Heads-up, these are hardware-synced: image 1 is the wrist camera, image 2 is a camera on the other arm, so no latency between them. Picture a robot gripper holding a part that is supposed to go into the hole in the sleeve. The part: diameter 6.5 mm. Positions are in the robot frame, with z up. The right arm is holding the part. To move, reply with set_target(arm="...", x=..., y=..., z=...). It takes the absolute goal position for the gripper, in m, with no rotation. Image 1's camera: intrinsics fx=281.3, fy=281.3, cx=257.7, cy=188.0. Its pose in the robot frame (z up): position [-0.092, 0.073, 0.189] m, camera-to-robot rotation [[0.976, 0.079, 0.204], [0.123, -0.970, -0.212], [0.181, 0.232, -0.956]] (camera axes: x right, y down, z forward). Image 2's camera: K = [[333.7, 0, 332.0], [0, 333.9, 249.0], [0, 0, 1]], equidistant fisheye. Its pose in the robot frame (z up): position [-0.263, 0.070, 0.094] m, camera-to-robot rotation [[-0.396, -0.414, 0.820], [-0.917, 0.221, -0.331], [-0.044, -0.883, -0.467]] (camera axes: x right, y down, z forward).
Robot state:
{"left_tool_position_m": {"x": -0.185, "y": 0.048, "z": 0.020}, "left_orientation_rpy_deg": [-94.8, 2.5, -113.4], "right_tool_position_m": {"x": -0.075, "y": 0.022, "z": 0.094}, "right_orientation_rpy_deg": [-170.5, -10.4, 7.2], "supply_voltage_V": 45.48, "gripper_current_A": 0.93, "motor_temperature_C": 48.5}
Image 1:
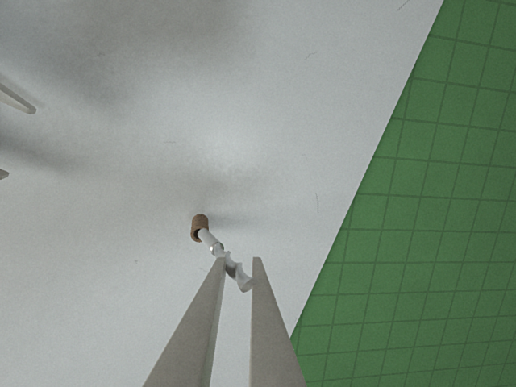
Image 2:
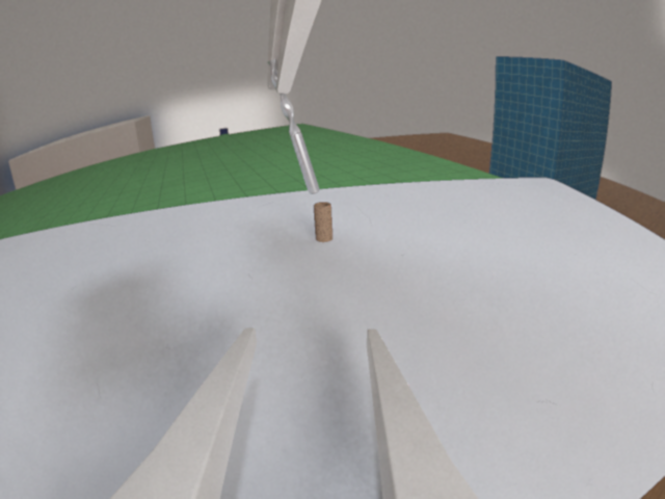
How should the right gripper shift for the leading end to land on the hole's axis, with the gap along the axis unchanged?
set_target(arm="right", x=-0.077, y=0.019, z=0.094)
